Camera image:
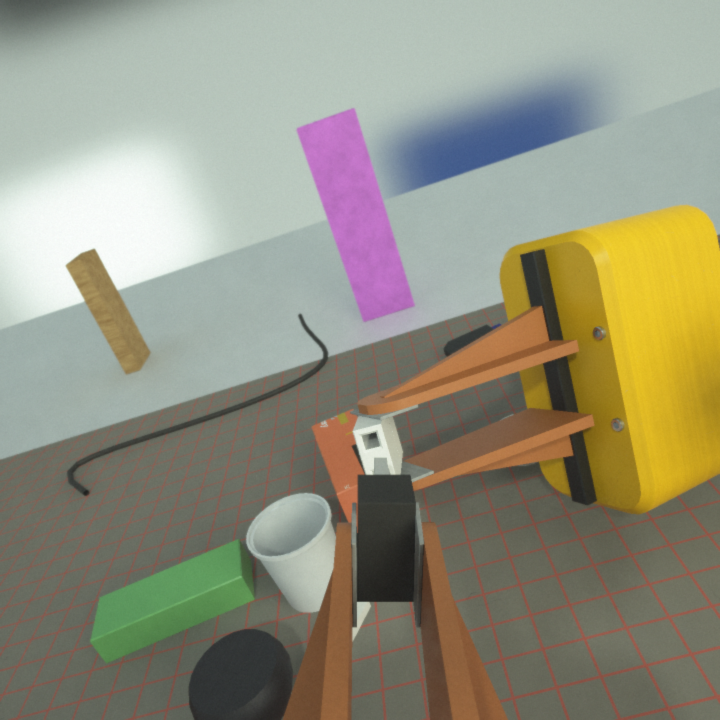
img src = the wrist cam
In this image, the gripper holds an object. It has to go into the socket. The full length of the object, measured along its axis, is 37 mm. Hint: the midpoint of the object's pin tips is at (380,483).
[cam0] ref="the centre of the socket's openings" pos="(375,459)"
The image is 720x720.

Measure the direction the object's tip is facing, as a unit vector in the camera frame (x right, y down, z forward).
[0.00, -0.24, 0.97]

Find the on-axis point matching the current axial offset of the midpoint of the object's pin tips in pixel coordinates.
(370,481)

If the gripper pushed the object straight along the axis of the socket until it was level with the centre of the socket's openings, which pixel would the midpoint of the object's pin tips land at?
(384,461)

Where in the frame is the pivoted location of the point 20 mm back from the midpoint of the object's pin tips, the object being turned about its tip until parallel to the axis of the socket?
(374,512)

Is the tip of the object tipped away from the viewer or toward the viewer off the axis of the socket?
Toward

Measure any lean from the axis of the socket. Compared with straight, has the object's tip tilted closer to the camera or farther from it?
Closer to the camera.

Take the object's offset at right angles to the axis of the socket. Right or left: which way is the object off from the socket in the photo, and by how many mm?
Right, 2.7 mm

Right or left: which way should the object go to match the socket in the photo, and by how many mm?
Left, 2.7 mm

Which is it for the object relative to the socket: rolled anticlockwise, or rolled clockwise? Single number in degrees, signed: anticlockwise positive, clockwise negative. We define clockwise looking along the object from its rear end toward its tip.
-17

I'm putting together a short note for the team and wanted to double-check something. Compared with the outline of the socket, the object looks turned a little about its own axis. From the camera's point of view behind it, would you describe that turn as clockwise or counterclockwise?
Clockwise
